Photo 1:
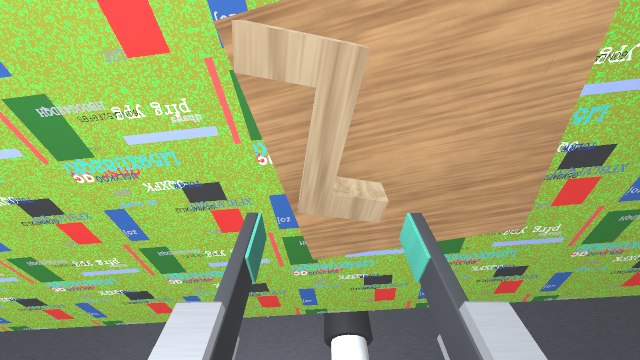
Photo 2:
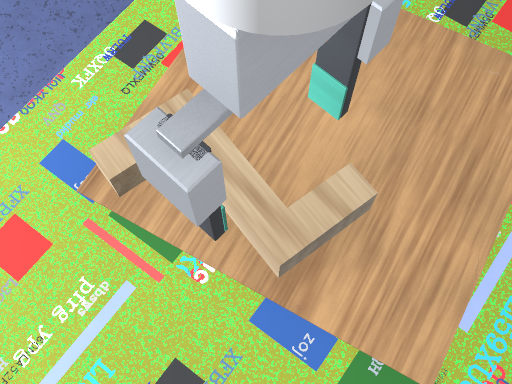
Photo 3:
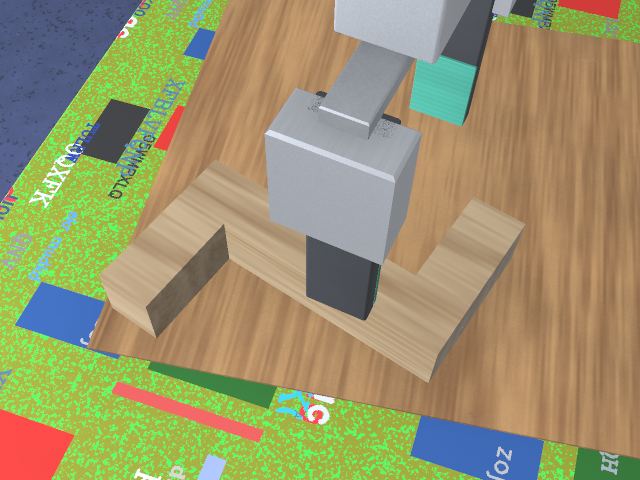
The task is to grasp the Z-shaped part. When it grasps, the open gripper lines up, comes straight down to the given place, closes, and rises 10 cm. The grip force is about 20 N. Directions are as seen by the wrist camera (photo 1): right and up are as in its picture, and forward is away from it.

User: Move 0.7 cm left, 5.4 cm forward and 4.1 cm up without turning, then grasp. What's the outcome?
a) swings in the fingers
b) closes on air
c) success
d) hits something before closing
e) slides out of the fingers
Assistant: c

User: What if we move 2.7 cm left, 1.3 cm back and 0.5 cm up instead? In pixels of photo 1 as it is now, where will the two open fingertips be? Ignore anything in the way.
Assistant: (213, 221) and (365, 221)

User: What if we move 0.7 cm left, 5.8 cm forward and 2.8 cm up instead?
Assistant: (272, 181) and (371, 181)

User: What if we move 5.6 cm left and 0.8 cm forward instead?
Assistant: (185, 223) and (316, 223)

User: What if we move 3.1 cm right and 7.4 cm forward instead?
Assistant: (315, 210) and (406, 210)

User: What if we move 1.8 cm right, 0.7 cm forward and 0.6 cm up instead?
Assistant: (293, 214) and (425, 214)

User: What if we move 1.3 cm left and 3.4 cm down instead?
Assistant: (244, 277) and (382, 277)

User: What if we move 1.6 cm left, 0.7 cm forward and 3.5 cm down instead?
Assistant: (243, 274) and (375, 274)

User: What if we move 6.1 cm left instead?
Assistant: (171, 225) and (309, 225)
